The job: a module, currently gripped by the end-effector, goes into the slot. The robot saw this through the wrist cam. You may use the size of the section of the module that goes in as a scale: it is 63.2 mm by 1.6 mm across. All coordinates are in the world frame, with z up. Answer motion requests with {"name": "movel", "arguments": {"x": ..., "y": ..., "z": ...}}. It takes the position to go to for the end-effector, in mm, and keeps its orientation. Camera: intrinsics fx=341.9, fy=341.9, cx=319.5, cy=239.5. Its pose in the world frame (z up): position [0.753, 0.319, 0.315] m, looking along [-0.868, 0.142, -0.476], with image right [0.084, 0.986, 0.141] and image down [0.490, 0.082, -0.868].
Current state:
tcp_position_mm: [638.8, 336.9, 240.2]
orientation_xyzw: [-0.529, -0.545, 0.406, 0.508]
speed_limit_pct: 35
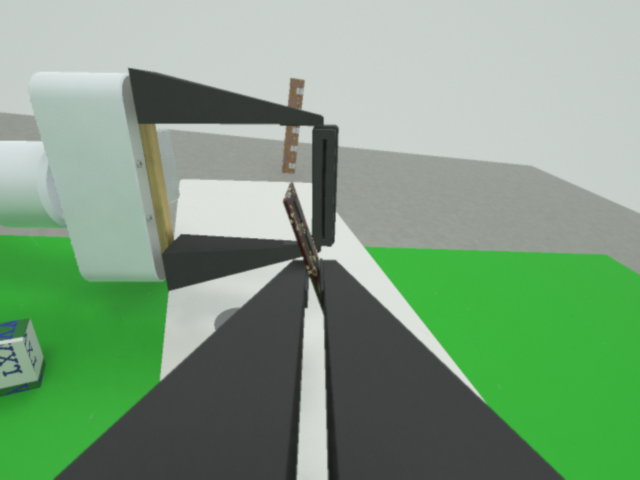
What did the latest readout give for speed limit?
35%
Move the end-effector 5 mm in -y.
{"name": "movel", "arguments": {"x": 638.8, "y": 331.9, "z": 240.2}}
